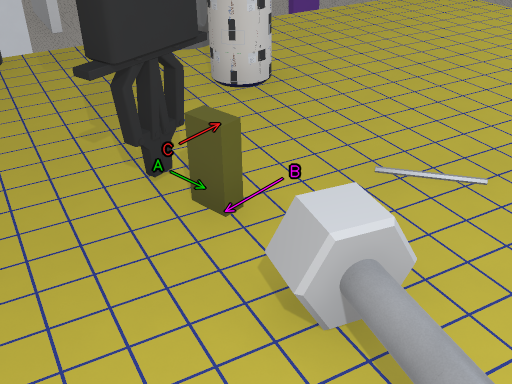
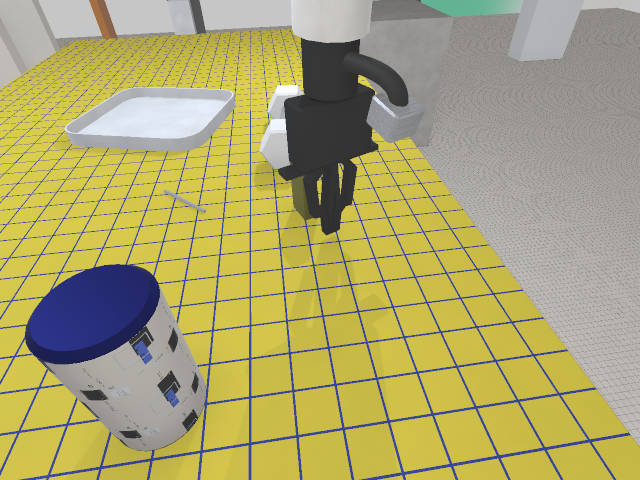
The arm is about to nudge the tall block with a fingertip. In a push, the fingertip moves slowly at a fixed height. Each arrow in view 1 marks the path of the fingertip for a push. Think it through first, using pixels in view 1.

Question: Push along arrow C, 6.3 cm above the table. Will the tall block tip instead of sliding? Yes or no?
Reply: Center of mass: [214, 161]
Path: [180, 143] to [219, 123]
The push is 6.3 cm up, and the edge of the base is 1.0 cm past the center of mass.
Tipping takes table friction over about 0.2, and most tables have more.
Answer: Yes
